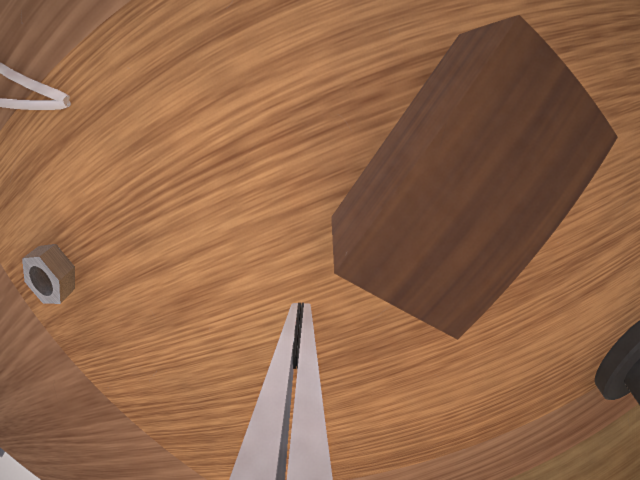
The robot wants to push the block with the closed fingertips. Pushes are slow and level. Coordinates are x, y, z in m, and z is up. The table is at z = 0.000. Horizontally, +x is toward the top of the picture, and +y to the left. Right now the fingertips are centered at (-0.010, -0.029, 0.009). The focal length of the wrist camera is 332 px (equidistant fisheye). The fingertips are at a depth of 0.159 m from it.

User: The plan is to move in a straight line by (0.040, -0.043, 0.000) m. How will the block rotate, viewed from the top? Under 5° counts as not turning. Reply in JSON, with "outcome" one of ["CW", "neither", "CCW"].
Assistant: {"outcome": "neither"}
